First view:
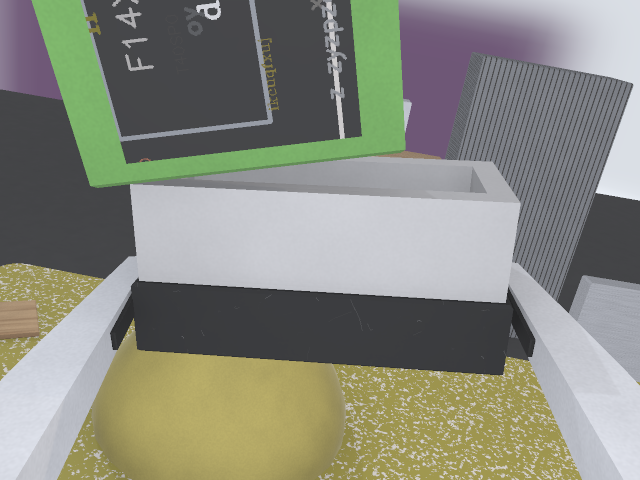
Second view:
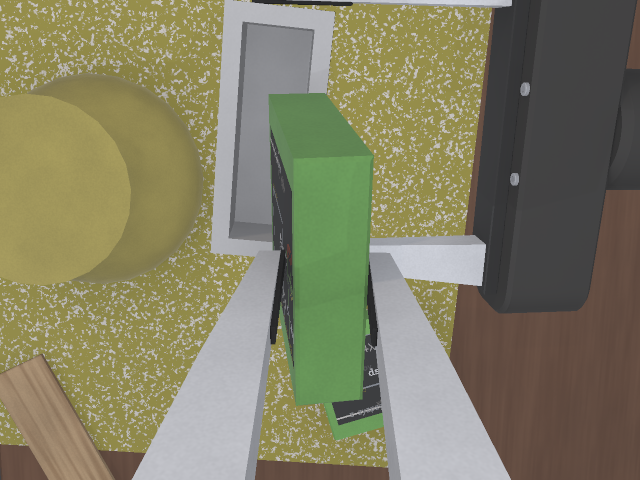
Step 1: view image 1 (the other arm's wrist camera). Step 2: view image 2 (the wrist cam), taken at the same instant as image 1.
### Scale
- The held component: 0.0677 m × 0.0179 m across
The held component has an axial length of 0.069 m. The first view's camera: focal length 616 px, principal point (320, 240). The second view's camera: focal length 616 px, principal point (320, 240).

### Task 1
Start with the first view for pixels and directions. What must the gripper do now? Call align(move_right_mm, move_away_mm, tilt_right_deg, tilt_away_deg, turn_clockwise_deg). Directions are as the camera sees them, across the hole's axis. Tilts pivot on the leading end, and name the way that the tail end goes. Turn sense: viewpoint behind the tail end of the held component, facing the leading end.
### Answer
align(17.9, 8.6, 8, 7, 6)
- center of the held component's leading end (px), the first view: (250, 157)
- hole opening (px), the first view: (327, 171)
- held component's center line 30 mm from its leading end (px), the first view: (226, 18)
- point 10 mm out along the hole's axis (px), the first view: (328, 131)
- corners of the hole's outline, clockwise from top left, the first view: (164, 177), (193, 154), (472, 166), (487, 193)
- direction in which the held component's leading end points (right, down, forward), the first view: [0.11, 0.87, 0.47]
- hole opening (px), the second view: (269, 138)
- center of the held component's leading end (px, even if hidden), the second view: (297, 193)
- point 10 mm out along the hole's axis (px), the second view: (268, 143)
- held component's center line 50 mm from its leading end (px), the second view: (320, 259)
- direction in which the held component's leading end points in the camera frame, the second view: [-0.16, -0.42, 0.89]
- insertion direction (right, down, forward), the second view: [-0.04, -0.30, 0.95]
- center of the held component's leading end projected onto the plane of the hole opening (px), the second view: (297, 189)
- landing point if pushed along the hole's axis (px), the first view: (251, 181)
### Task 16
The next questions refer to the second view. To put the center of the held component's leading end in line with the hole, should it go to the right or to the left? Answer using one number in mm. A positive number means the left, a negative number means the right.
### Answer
9.2
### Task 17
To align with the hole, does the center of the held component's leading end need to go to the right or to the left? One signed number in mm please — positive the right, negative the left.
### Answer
-9.2
